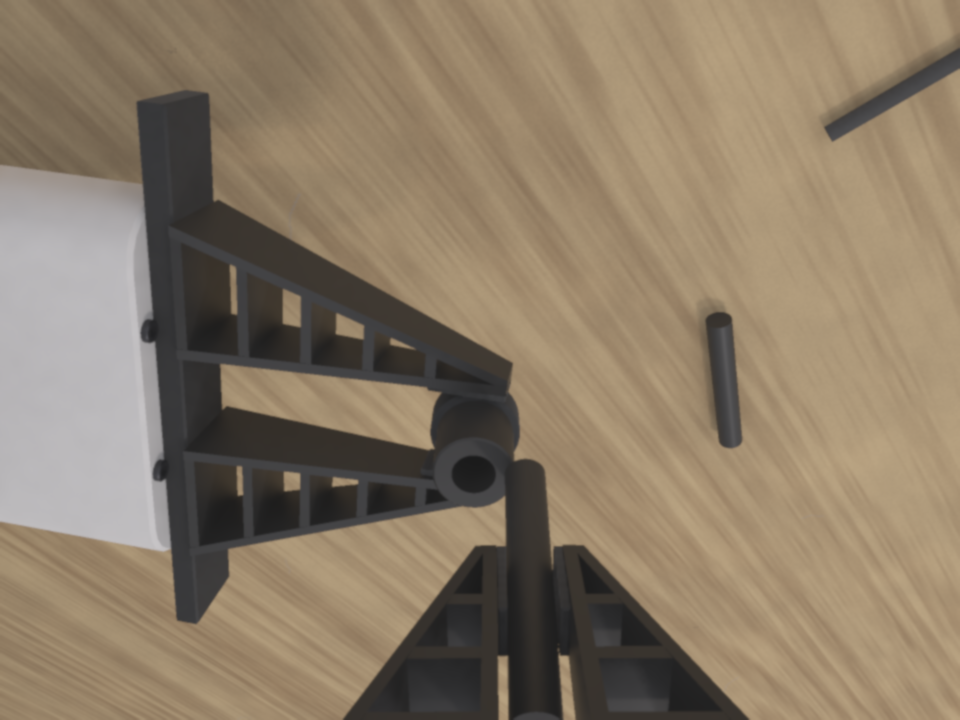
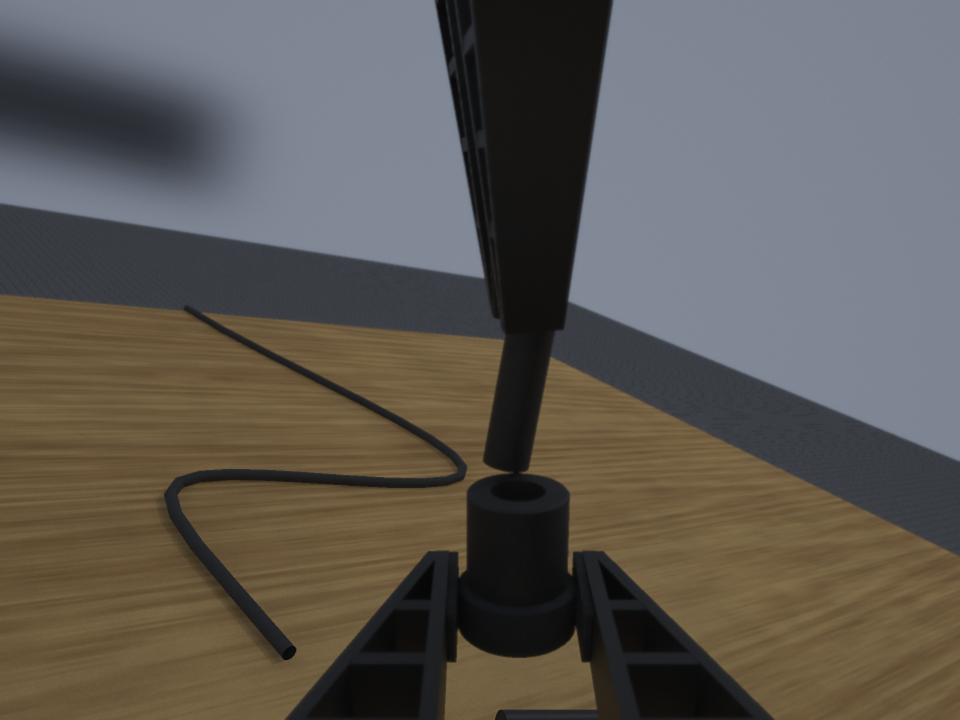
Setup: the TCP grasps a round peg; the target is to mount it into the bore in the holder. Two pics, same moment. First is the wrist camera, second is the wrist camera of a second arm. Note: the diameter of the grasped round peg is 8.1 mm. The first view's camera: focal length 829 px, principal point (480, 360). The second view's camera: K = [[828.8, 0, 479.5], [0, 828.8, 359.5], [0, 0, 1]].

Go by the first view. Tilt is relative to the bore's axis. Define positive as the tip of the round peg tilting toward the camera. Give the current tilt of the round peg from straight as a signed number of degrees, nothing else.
10
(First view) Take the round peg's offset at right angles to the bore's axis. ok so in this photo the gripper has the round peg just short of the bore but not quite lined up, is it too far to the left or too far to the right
too far to the right
